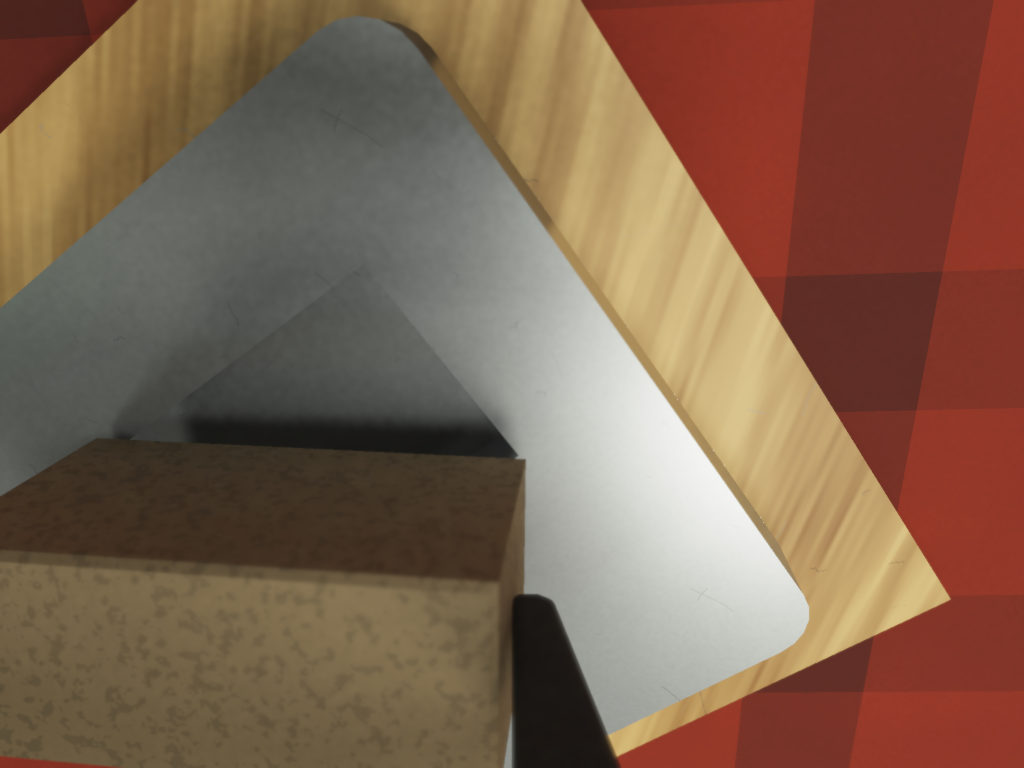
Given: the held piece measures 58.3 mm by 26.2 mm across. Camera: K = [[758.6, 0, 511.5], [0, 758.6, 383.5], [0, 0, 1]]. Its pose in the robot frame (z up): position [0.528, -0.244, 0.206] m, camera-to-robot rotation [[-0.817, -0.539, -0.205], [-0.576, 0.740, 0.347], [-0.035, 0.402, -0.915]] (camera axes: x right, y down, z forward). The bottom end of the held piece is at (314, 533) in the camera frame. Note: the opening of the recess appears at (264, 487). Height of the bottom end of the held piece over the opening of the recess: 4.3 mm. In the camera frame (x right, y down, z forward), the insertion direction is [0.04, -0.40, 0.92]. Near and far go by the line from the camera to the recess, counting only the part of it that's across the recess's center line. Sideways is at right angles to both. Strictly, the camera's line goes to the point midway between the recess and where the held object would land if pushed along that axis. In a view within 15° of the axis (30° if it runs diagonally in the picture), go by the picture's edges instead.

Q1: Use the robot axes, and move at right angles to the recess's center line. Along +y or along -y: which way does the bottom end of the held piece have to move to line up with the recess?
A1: +y
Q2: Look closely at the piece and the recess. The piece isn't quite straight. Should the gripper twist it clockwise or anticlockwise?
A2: anticlockwise
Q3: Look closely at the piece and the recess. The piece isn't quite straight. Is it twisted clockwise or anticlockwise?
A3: clockwise
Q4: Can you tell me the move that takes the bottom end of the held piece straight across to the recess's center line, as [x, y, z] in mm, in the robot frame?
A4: [9.1, 0.8, 0.0]
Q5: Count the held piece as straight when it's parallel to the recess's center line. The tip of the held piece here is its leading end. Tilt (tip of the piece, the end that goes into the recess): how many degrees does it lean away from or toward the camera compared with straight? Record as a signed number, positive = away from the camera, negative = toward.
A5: 3°
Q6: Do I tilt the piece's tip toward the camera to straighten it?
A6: Yes.
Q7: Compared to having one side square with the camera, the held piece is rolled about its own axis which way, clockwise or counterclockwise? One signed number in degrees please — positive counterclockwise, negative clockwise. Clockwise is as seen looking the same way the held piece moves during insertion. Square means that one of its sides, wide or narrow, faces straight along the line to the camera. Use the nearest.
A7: 35
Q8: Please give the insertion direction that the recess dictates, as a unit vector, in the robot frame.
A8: [0.00, 0.00, -1.00]
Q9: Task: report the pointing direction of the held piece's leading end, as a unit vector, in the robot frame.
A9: [-0.11, 0.04, -0.99]
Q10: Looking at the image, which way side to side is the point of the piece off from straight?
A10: Right
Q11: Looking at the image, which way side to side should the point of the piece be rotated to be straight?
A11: Left
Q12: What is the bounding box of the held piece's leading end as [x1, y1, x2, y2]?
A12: [106, 441, 520, 623]
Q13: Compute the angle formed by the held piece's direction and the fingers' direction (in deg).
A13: 7
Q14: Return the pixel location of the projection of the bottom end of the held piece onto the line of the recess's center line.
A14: (253, 504)
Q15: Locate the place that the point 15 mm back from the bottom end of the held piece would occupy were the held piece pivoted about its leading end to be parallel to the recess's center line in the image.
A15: (280, 606)
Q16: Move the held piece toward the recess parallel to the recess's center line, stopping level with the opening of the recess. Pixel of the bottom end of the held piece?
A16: (322, 516)
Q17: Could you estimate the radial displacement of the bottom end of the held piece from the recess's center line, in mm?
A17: 9.1
